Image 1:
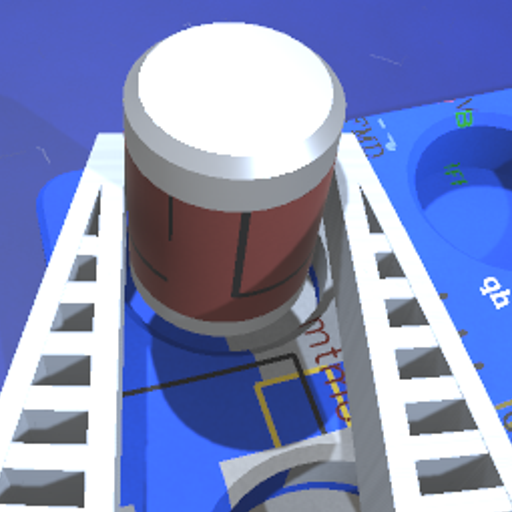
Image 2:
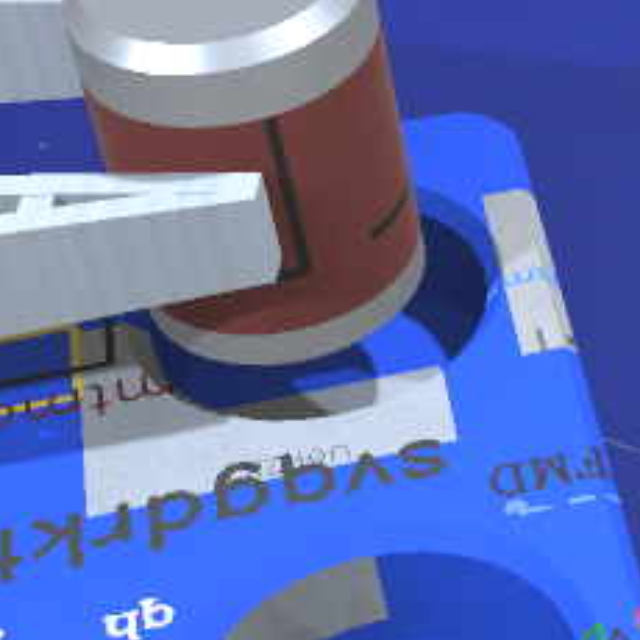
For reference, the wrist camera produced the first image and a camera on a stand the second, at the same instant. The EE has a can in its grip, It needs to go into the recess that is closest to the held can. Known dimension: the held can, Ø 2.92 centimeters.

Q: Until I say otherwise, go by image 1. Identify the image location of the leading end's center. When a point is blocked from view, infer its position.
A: (218, 265)
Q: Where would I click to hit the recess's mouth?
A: (223, 252)
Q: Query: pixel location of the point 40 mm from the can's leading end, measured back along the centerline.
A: (235, 87)
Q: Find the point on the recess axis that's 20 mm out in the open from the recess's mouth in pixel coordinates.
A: (231, 173)
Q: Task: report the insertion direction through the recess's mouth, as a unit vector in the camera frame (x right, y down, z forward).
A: [0.00, 0.71, 0.71]
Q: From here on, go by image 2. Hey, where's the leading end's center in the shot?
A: (290, 286)
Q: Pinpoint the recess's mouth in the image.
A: (316, 292)
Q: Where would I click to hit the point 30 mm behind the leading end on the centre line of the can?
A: (234, 59)
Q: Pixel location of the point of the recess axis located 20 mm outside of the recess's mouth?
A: (281, 144)
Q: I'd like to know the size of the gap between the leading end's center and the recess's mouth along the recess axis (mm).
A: 0.2 mm
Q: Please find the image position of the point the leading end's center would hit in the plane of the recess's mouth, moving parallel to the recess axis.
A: (291, 287)
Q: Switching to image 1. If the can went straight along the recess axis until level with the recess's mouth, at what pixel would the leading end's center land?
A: (218, 266)
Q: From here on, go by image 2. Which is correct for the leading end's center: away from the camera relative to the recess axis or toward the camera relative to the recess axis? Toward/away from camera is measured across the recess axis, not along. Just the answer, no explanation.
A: away
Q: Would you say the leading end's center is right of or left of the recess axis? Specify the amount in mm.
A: left, 2.5 mm
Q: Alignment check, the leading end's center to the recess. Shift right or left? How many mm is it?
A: right, 2.5 mm
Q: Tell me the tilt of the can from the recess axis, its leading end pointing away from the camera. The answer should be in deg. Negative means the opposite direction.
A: 0
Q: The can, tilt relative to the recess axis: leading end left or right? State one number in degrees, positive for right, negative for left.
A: 0
